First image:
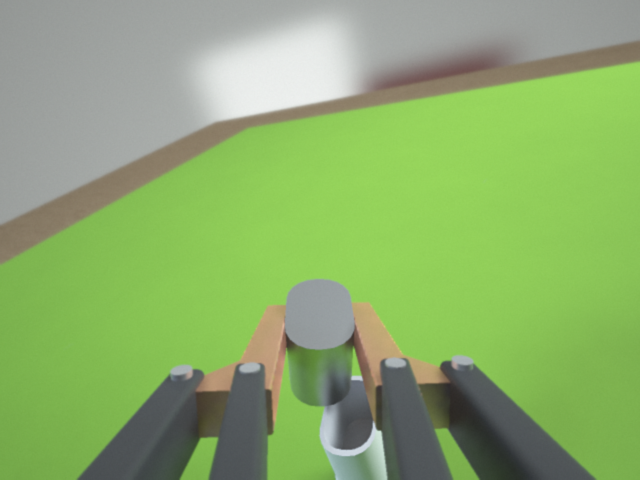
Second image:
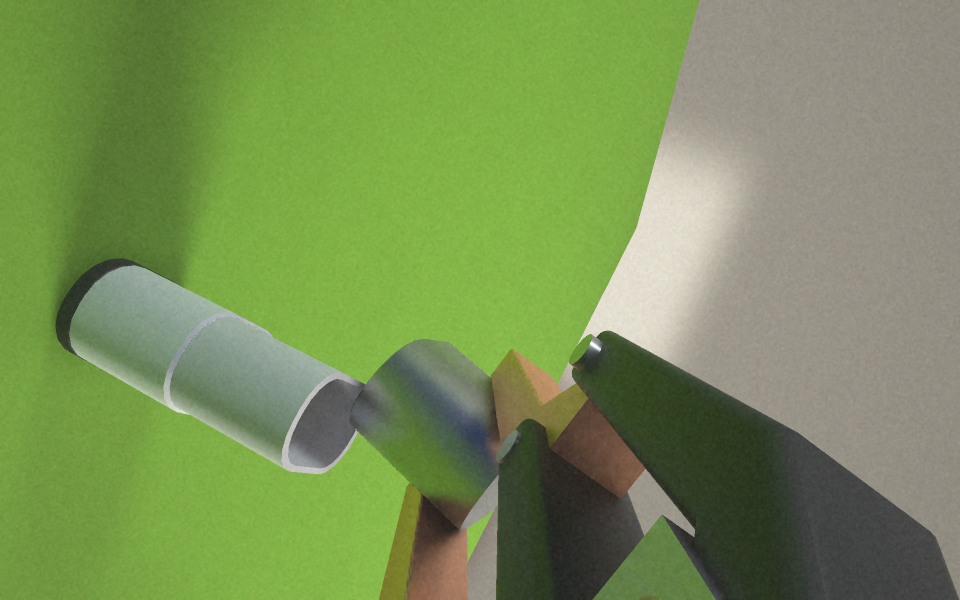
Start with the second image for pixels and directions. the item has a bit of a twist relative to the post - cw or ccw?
ccw
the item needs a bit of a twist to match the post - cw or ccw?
cw
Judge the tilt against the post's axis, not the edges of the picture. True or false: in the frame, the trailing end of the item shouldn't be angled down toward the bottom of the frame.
True
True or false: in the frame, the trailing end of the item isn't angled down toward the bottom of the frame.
False
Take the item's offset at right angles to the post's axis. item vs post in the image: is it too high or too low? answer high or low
high
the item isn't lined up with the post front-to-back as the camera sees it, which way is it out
back, away from the camera
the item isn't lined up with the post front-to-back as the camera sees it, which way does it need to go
forward, toward the camera
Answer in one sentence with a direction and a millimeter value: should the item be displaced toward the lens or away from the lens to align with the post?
It should be displaced 15.6 mm toward the lens.
